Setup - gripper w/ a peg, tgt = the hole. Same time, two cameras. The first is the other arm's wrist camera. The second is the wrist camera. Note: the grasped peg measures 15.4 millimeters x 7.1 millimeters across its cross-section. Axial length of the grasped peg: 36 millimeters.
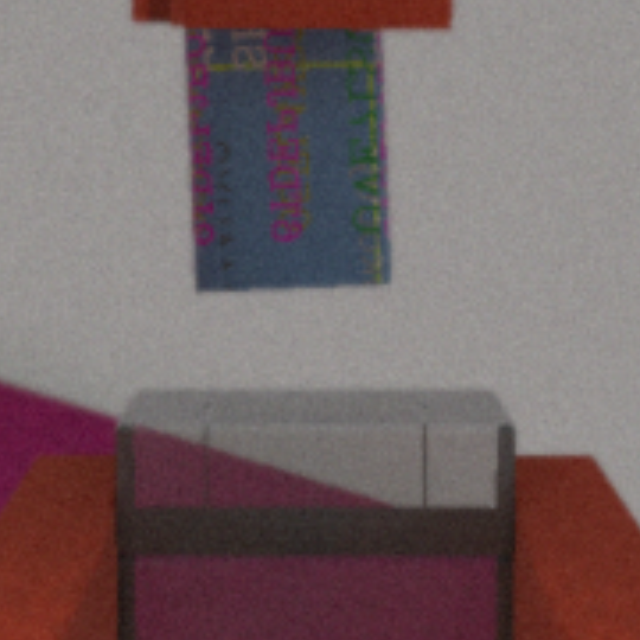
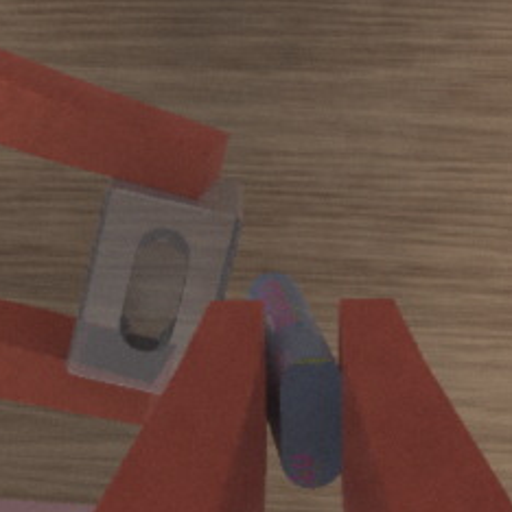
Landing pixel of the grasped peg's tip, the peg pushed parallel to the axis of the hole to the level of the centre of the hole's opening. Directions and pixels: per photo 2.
(273, 313)
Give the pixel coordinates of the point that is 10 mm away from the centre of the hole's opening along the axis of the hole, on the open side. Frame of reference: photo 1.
(315, 266)
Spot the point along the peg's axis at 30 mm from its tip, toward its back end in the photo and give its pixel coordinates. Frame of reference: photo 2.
(305, 403)
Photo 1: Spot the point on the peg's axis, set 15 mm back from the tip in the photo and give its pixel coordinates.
(286, 93)
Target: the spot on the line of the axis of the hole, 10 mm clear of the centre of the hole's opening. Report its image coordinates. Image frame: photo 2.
(148, 319)
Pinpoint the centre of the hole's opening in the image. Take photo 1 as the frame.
(315, 406)
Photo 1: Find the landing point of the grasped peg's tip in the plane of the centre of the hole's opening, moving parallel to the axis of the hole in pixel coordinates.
(294, 376)
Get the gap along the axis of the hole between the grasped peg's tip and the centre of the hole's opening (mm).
7 mm
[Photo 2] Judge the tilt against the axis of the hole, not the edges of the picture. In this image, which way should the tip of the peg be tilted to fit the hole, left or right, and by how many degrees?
Right, 5 degrees
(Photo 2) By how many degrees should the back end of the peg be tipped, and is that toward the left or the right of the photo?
5°, toward the left.
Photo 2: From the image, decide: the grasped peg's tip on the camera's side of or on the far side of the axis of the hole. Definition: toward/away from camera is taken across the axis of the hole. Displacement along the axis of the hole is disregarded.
Far side
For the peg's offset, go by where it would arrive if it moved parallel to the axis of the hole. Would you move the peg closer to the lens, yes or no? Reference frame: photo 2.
Yes
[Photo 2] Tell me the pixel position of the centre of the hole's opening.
(153, 297)
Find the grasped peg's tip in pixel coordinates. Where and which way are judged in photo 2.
(274, 328)
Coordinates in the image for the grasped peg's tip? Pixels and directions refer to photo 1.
(294, 288)
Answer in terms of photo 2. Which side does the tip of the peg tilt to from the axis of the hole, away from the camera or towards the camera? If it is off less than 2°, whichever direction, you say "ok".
ok
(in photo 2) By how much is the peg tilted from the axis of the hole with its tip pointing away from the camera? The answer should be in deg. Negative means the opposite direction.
+1
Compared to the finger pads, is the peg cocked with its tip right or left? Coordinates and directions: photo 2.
Left
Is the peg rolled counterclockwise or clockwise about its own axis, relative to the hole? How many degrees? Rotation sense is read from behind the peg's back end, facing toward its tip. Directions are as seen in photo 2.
Counterclockwise, 15°
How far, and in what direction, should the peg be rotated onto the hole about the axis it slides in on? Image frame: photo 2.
15 degrees clockwise
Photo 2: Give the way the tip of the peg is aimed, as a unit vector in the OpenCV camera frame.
[-0.12, -0.24, 0.96]
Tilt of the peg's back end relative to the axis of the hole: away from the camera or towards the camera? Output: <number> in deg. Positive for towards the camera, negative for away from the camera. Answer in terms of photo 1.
-5
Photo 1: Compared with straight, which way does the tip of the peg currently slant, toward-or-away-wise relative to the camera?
Toward the camera
